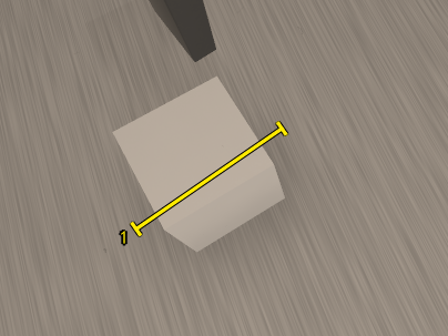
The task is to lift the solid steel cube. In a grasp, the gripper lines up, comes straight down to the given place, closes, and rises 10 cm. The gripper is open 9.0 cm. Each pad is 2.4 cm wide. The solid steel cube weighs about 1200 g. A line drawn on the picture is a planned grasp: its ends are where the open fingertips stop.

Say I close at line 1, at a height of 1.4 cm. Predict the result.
It's held firmly, and lifts cleanly.
